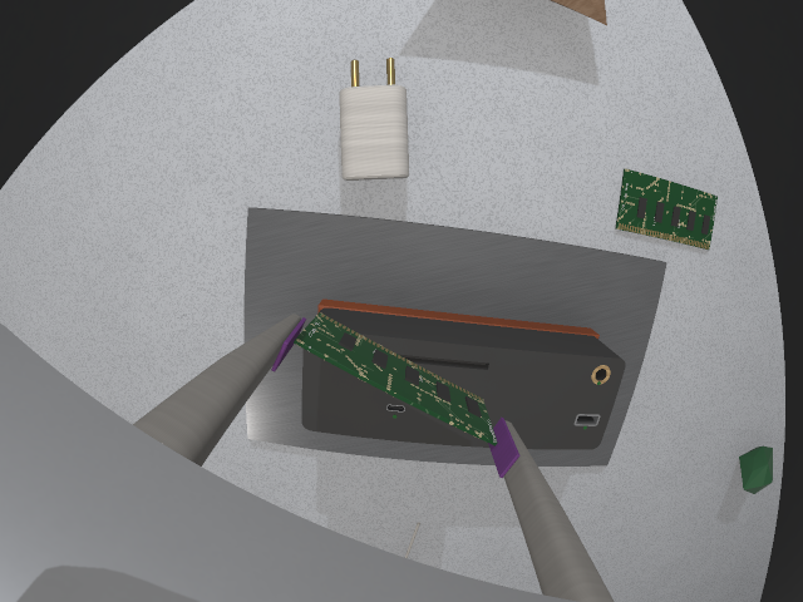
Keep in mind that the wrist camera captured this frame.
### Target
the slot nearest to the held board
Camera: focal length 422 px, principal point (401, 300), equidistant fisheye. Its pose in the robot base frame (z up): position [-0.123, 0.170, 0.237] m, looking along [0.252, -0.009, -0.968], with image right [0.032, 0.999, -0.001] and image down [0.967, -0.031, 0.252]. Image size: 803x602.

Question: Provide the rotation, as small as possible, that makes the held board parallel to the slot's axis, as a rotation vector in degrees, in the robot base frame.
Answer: [-2, 2, 0]

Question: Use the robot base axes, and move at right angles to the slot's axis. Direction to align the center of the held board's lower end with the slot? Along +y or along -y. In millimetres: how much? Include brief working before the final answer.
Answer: Move right ≈ -0.3 mm, along [0.03, 1.00, 0.00]
Move to the far side ≈ 5.9 mm, along [1.00, -0.03, 0.00]
y: -0.3 × 1.0 + 5.9 × -0.03 = -0.5 mm
So: -y, 0.5 mm

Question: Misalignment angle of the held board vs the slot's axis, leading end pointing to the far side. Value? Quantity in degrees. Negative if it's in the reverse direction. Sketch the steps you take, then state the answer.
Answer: If it were straight, the held board would be seen about 22° from end-on
It's seen about 20° from end-on
Its tail end leans 22 - 20 = 2° to the near side, so its leading end points to the far side
So: 2

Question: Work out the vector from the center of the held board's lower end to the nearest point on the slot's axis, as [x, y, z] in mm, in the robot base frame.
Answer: [5.8, -0.4, 0.0]

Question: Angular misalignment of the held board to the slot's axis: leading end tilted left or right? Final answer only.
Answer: Right

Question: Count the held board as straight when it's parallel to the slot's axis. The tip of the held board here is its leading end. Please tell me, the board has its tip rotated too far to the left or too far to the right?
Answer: Too far to the right.

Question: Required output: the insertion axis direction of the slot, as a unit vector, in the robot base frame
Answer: [0.00, 0.00, -1.00]

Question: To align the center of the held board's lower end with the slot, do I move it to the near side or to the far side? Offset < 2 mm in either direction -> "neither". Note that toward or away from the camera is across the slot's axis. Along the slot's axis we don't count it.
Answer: Far side

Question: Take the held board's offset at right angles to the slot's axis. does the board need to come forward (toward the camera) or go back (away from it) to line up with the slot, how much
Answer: back, 5.9 mm

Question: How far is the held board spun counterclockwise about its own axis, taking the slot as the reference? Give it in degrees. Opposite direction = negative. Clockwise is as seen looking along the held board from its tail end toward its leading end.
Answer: -22

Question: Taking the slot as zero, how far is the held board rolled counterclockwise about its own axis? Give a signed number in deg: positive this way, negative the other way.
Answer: -22

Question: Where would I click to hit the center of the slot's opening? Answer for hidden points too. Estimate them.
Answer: (402, 358)

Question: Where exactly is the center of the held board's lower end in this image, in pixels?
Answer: (402, 358)

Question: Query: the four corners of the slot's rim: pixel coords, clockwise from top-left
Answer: (314, 344), (489, 363), (487, 370), (313, 351)

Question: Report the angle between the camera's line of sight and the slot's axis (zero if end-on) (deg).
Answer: 22°

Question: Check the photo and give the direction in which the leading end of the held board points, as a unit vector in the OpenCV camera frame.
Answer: [0.03, -0.22, 0.98]

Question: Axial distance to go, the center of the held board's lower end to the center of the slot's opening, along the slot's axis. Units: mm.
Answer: 14.8 mm

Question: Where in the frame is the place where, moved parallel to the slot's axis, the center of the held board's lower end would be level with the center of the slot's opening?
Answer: (402, 346)

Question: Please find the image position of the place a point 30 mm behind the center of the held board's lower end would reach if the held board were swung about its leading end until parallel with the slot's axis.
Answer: (402, 390)
